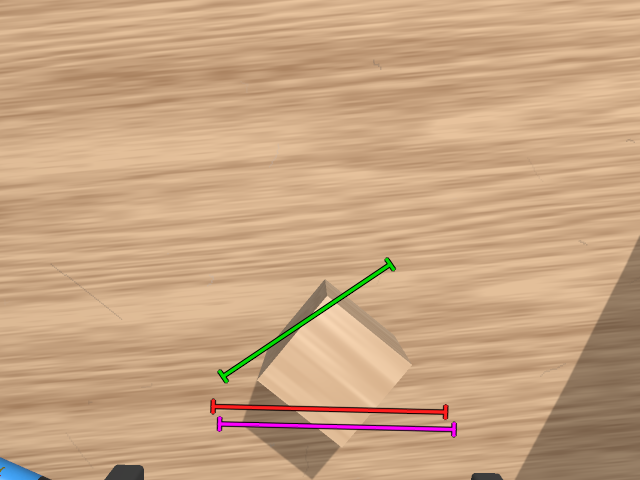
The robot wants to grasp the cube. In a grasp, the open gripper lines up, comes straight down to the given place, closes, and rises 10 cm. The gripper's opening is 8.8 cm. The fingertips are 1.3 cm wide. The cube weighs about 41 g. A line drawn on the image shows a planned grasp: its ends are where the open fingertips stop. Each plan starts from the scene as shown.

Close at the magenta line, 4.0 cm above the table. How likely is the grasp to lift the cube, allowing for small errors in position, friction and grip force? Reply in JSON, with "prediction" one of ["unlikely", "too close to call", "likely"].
{"prediction": "unlikely"}

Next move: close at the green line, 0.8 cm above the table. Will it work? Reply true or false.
true

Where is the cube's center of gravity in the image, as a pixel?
(332, 355)
